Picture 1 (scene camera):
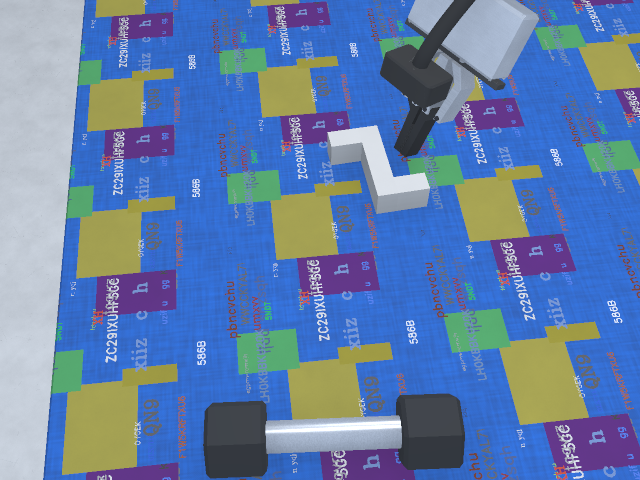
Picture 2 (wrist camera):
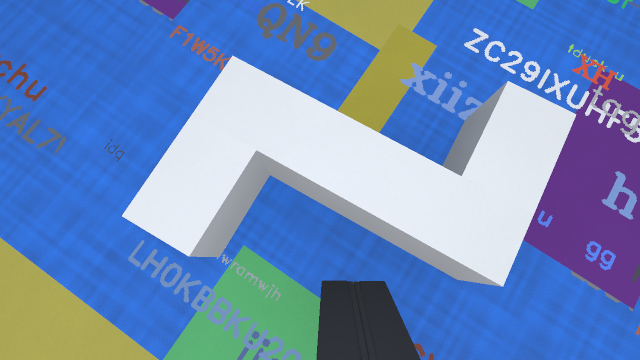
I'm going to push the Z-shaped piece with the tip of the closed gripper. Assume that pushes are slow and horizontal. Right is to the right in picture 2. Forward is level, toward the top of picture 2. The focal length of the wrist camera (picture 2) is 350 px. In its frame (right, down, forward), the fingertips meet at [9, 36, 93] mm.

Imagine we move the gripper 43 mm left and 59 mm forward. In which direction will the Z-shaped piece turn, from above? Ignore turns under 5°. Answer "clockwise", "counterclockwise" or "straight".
clockwise
